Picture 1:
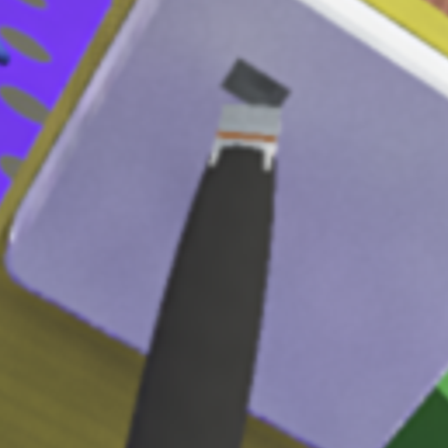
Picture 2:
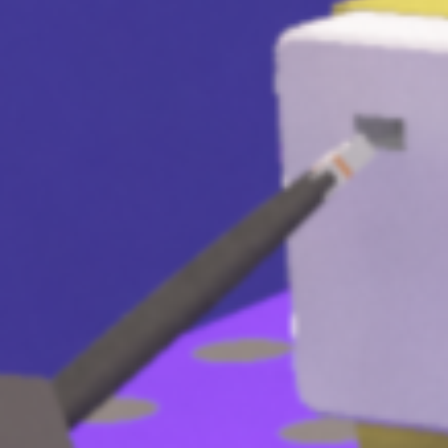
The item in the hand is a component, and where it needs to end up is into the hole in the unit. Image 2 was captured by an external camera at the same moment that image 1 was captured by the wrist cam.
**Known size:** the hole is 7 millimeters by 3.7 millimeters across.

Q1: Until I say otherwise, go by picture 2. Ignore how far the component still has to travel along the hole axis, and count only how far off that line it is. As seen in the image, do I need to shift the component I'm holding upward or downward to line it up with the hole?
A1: upward

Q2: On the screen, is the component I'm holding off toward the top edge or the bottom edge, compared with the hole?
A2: bottom

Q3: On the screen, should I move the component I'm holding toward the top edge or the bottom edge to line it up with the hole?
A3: top

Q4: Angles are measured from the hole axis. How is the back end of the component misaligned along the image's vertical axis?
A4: Tilted down

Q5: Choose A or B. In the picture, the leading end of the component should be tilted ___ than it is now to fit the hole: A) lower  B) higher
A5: A

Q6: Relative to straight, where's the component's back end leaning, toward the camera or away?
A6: It's leaning away from the camera.

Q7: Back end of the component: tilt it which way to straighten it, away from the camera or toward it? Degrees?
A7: Toward the camera, 4°

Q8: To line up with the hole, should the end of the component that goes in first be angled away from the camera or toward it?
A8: away

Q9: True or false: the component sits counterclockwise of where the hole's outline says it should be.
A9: True.
